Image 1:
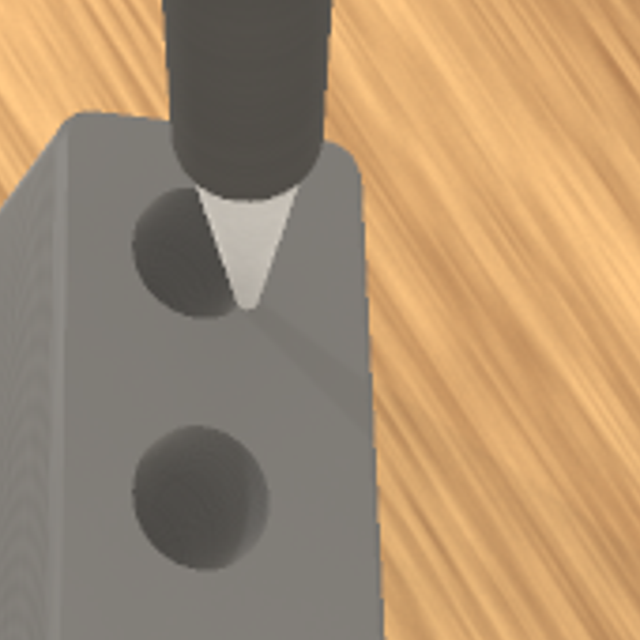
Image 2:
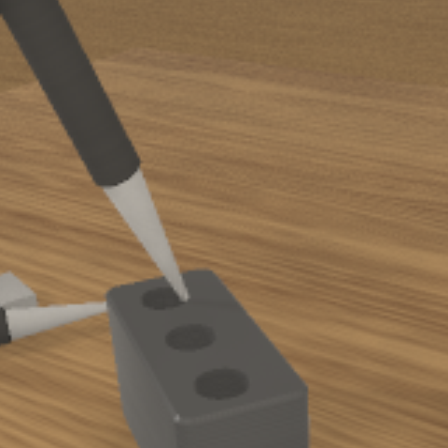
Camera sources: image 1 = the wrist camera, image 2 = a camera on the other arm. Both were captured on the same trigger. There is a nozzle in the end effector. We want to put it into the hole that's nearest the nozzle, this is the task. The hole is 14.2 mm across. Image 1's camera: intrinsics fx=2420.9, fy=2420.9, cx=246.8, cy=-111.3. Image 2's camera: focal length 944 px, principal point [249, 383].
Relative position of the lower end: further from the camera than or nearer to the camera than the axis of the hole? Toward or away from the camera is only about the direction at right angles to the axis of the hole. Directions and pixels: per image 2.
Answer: Nearer
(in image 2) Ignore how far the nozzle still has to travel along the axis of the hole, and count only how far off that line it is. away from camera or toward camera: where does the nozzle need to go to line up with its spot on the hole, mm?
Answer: away from camera, 4 mm
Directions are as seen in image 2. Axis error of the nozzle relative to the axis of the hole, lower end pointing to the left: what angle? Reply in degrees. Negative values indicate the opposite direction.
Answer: -20
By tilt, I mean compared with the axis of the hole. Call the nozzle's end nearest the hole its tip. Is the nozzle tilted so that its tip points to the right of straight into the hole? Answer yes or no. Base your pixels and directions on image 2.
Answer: yes
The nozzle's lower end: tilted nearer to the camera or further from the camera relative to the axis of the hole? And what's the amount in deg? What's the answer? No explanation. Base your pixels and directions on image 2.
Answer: Further, 5°
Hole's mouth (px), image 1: [198, 252]
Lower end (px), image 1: [247, 299]
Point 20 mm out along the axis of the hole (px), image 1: [266, 181]
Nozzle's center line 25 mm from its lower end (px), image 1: [247, 207]
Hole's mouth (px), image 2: [164, 297]
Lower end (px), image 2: [185, 298]
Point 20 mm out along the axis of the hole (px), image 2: [157, 233]
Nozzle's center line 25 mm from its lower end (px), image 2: [147, 227]
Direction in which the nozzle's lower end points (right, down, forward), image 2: [0.37, 0.72, 0.59]
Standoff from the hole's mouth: 1 mm
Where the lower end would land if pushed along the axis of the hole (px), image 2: [185, 301]
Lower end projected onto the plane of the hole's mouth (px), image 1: [244, 302]
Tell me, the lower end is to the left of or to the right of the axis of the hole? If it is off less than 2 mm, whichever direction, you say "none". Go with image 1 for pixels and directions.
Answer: Right
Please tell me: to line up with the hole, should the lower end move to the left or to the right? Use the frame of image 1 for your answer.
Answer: Left
